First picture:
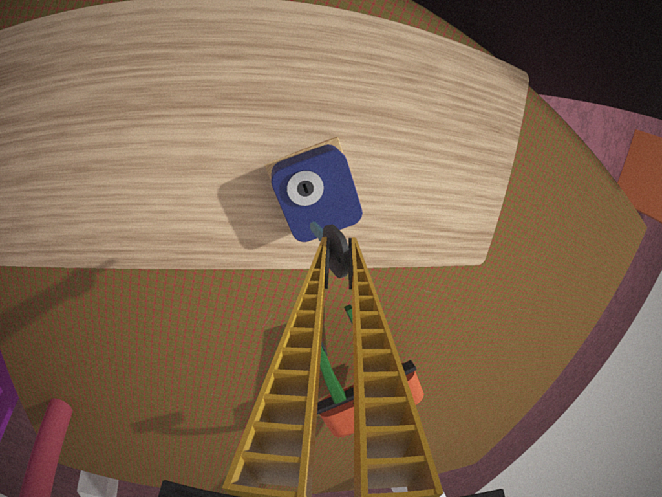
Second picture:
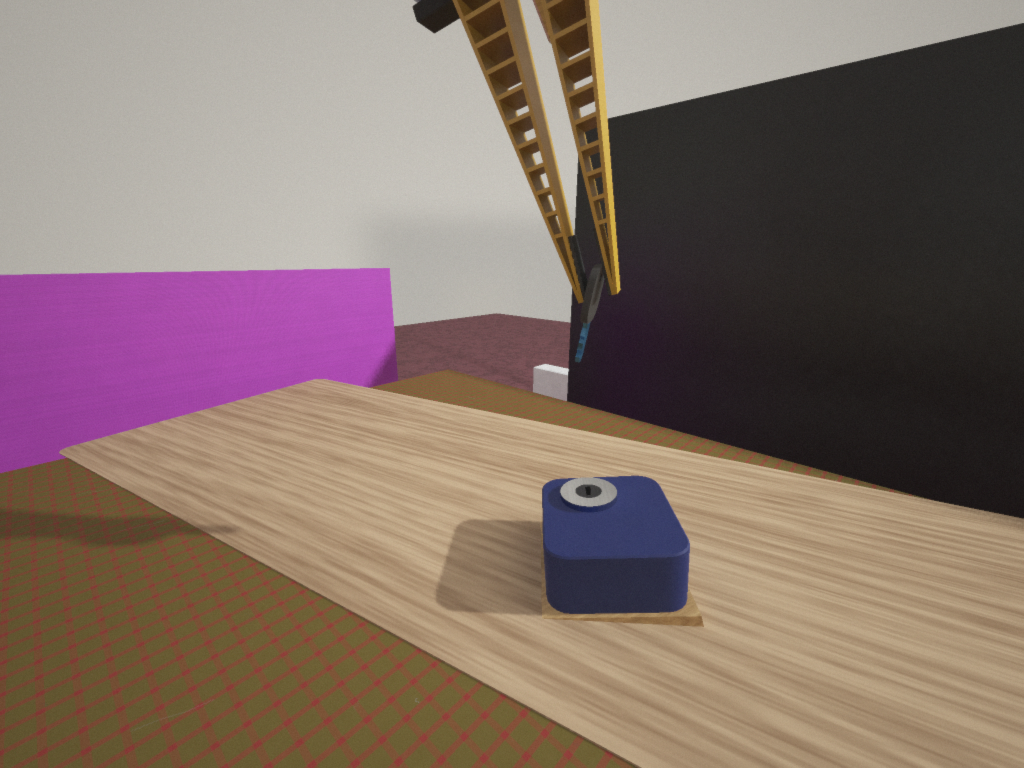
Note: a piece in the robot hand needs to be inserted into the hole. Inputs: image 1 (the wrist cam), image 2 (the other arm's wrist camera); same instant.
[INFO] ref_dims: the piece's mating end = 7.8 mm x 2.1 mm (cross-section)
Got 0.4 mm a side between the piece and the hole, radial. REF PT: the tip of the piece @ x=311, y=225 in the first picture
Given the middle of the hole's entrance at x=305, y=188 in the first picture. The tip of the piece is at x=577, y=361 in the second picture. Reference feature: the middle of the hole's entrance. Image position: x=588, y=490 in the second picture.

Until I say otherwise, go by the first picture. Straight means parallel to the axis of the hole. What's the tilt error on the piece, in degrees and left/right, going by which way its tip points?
14° left
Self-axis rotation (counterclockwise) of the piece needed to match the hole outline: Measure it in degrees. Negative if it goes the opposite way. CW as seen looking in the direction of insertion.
17
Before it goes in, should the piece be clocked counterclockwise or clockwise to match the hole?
counterclockwise
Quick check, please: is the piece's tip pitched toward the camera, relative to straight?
Yes
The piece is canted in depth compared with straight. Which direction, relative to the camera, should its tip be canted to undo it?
Away from the camera
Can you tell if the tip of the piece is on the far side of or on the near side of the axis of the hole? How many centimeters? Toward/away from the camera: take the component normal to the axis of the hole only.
0.02 cm to the far side
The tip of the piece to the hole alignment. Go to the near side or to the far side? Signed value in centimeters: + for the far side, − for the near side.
-0.02
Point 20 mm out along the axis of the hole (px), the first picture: x=308, y=196
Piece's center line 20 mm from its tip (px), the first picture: x=325, y=240
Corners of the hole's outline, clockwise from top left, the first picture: x=301, y=184, x=305, y=183, x=308, y=192, x=305, y=193
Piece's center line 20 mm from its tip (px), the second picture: x=587, y=320
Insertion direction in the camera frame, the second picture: [0.08, 0.95, 0.29]
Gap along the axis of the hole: 7.01 cm
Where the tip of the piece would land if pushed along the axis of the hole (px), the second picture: x=581, y=491
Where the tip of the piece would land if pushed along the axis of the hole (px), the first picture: x=301, y=190
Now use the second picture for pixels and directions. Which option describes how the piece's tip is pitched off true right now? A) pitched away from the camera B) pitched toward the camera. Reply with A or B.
A
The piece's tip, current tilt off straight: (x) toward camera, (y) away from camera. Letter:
y
